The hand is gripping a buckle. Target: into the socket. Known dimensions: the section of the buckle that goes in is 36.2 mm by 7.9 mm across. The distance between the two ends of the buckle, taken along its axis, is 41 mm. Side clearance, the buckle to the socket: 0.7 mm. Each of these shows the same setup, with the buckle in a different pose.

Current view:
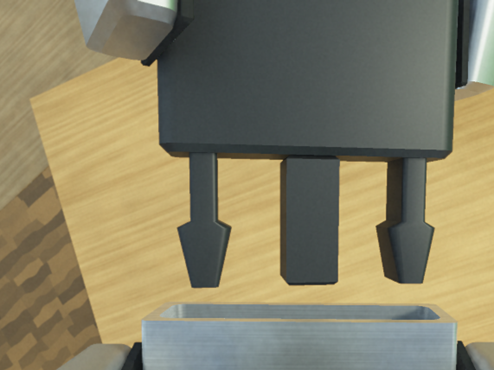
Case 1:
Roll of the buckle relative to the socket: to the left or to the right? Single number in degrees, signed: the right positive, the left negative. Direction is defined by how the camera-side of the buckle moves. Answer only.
9.6
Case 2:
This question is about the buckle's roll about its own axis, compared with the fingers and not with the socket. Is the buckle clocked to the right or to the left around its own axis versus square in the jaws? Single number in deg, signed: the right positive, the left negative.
-22.0
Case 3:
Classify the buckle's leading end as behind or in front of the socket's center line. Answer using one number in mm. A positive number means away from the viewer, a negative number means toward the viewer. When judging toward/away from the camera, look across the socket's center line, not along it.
3.1
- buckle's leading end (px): [307, 281]
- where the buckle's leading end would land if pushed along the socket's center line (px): [307, 306]
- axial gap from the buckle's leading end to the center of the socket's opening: 3.7 mm

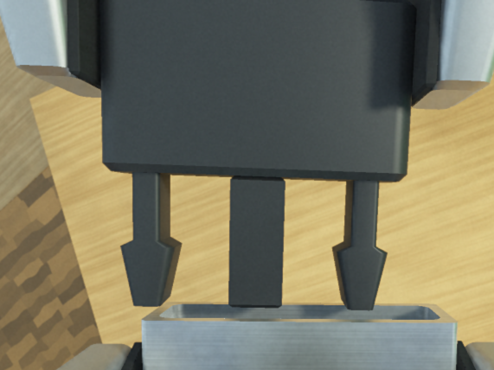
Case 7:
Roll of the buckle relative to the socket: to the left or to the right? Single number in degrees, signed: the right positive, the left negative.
4.1
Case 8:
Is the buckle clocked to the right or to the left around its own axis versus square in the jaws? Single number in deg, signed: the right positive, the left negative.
4.1
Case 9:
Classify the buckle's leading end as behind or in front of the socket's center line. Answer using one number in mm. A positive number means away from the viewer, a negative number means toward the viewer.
2.1
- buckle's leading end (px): [256, 302]
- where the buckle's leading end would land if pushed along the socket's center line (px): [256, 308]
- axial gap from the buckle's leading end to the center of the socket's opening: 0.9 mm

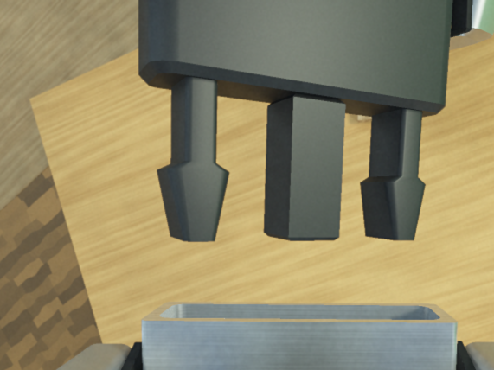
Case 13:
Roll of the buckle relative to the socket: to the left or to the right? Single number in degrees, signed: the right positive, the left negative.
27.8
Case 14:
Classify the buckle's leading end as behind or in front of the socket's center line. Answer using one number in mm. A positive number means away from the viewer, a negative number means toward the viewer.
-2.7
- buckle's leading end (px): [300, 238]
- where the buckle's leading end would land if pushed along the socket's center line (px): [299, 315]
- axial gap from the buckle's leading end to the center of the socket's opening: 10.4 mm

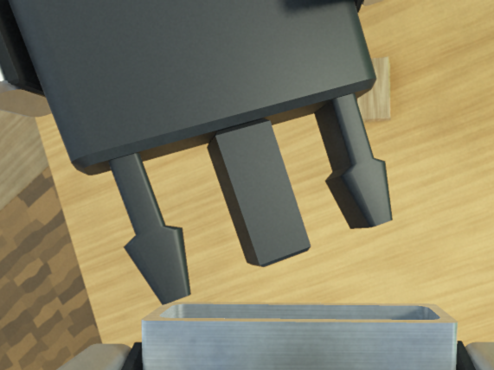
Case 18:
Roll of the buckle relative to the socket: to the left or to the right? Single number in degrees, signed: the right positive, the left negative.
19.7
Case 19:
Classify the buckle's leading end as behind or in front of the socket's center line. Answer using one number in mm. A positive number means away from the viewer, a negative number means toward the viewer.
-1.4
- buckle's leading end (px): [278, 258]
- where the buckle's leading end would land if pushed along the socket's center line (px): [278, 313]
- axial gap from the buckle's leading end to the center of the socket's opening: 7.6 mm

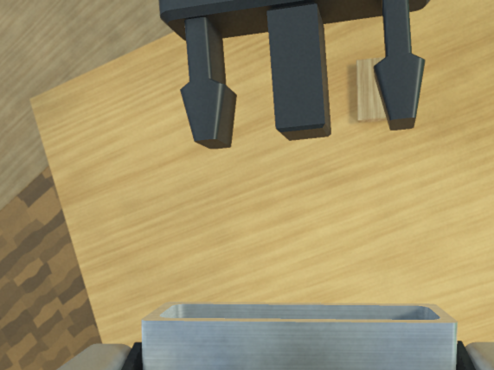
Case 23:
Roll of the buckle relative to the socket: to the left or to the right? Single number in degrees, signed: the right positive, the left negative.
-9.1
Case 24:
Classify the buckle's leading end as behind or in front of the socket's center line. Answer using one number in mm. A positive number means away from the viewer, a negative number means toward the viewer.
8.4
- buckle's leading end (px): [304, 134]
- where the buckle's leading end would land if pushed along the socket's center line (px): [303, 300]
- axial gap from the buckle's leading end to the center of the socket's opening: 25.3 mm

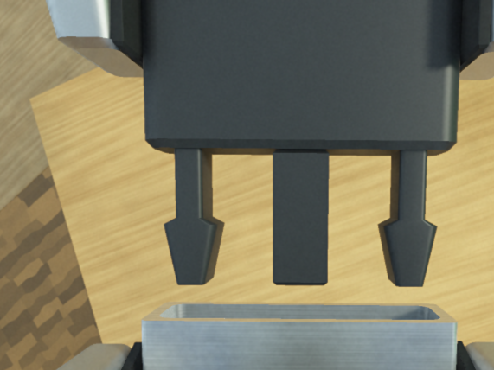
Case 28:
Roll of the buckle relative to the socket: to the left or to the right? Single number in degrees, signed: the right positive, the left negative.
0.0
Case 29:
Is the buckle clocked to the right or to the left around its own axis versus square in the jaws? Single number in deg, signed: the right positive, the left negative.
0.0
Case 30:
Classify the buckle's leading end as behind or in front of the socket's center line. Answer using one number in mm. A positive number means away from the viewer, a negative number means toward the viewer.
0.0
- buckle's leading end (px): [300, 281]
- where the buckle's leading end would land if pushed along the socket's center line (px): [300, 311]
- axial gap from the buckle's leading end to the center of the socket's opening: 4.2 mm

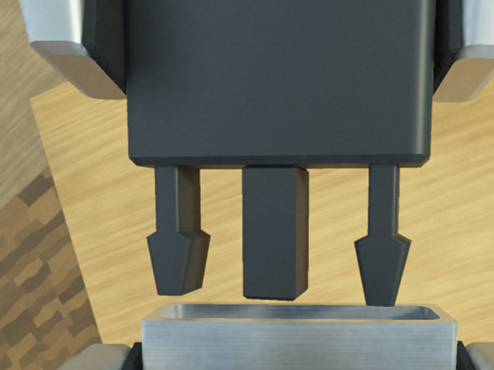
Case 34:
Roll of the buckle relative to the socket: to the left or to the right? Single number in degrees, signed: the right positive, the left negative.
-12.2
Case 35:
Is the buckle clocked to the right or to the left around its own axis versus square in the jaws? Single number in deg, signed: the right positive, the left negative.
-12.2
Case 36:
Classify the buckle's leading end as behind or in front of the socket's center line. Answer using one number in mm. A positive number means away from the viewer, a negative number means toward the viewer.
0.0
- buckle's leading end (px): [277, 295]
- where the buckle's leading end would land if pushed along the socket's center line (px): [277, 311]
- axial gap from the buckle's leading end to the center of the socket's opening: 2.2 mm

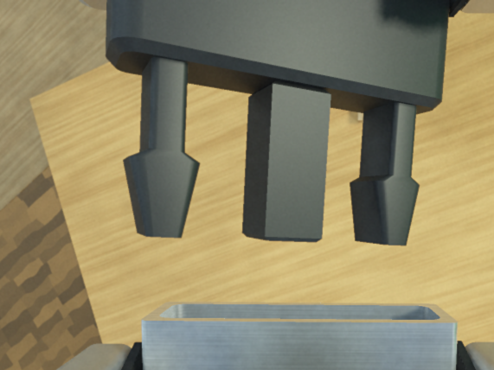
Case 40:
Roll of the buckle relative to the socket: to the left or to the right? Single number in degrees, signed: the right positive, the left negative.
26.2
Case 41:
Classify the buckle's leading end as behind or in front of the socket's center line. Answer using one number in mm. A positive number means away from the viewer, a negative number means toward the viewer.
-8.0
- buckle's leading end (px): [280, 239]
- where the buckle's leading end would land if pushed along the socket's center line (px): [280, 324]
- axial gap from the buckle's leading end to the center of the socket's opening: 10.6 mm
